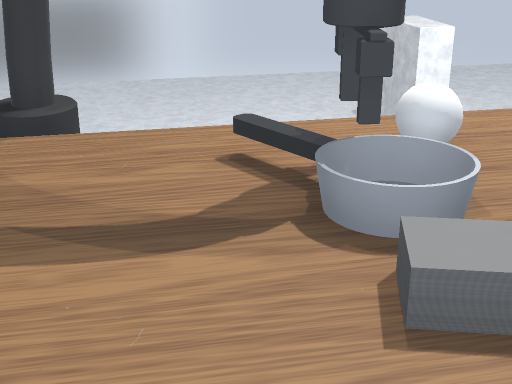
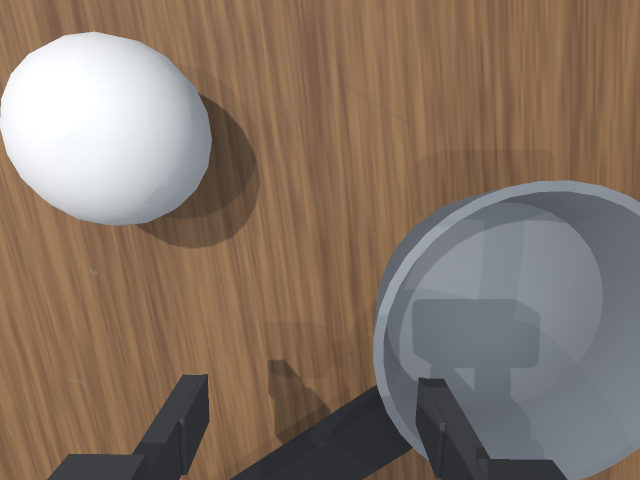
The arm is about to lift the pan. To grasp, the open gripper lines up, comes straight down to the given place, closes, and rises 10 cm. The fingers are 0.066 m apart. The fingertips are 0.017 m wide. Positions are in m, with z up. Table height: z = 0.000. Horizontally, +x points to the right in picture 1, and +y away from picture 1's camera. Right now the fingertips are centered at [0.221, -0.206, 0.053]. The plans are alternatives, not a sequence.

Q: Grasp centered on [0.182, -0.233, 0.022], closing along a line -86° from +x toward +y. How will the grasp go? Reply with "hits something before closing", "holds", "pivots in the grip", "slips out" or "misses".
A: hits something before closing

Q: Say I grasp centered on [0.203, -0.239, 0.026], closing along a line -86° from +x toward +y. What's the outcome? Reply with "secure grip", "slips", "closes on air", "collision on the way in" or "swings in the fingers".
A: swings in the fingers

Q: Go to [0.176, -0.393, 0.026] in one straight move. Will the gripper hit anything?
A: Yes

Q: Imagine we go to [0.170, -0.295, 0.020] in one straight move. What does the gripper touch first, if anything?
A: The pan

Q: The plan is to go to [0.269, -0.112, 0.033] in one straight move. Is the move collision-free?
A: No.
